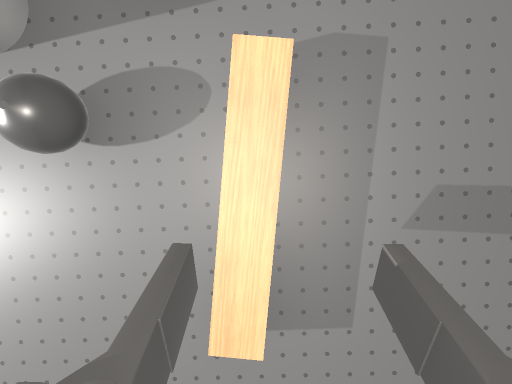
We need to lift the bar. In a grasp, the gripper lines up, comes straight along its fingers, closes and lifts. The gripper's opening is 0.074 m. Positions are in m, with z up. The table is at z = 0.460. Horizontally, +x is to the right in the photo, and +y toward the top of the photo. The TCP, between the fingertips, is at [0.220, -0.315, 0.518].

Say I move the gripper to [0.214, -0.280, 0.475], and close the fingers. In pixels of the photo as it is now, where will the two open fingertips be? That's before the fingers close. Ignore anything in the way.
[203, 179] and [334, 179]

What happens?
It's held firmly, and lifts cleanly.
